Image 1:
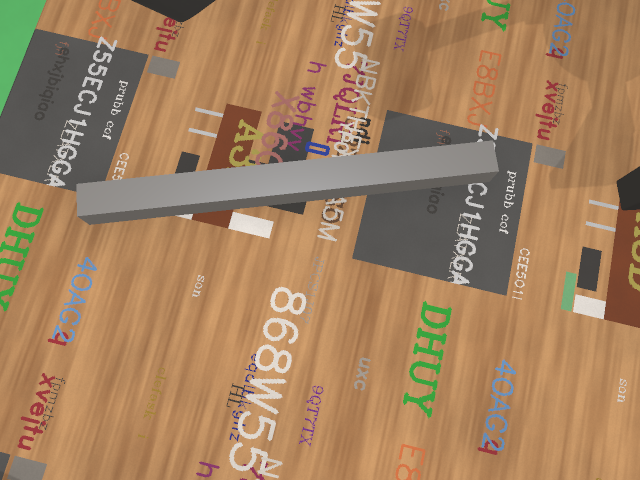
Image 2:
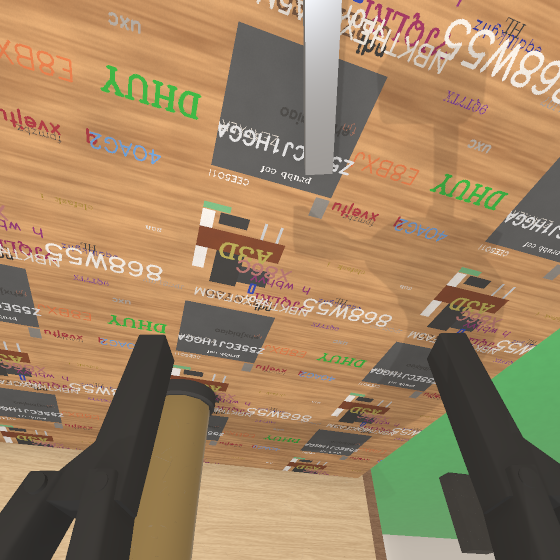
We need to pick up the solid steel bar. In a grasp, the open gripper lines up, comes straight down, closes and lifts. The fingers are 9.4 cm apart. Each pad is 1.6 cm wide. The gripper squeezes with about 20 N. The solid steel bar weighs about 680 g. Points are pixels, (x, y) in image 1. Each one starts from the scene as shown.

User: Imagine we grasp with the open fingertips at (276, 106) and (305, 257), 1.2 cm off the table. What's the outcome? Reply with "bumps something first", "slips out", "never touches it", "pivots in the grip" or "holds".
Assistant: holds

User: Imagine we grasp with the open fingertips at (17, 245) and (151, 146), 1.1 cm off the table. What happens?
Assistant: It slips out as the fingers close.

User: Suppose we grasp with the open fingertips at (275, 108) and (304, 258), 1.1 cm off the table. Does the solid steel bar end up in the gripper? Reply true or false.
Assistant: true

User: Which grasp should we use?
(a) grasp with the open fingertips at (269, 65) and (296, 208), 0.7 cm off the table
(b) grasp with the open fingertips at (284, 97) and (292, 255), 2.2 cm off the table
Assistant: (a)
